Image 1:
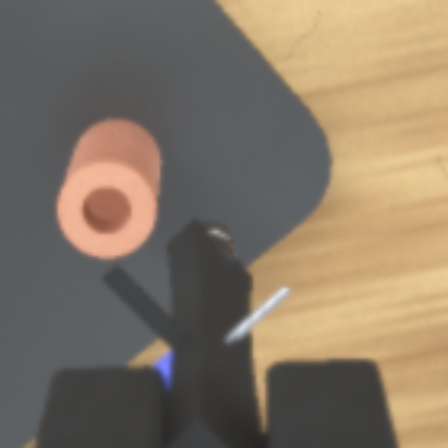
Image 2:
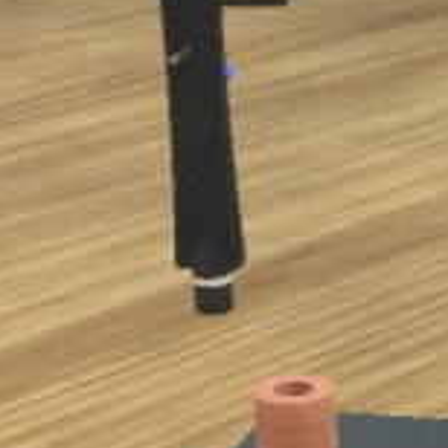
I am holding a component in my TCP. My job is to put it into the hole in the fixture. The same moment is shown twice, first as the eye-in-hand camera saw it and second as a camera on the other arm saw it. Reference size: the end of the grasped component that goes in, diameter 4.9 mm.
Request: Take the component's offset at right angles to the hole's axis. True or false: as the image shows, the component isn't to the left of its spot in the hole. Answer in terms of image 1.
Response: True
